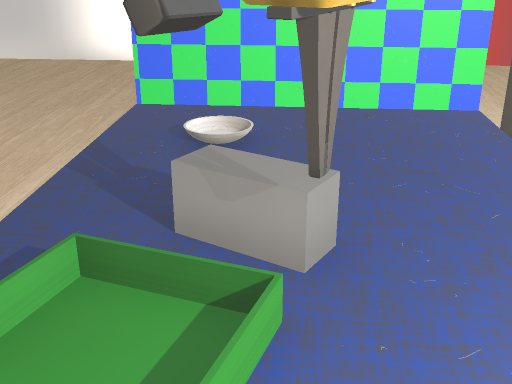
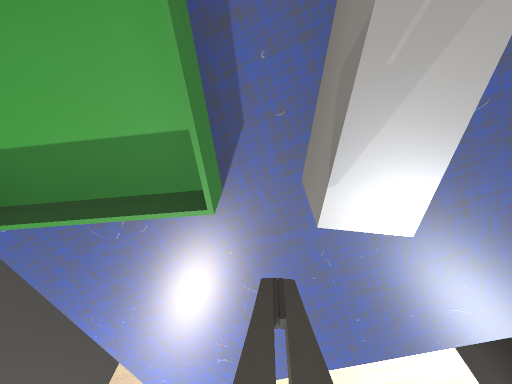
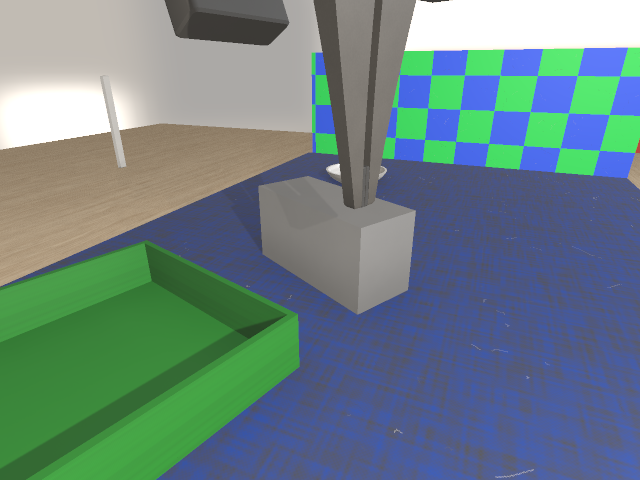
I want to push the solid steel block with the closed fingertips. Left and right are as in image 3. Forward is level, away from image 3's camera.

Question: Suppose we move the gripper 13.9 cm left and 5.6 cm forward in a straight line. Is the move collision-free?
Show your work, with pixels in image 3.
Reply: Path of the gripper's tip: (359, 205) to (146, 179)
Height above the table: 9.0 cm to 9.0 cm
Nothing is in the way.
Answer: Yes.
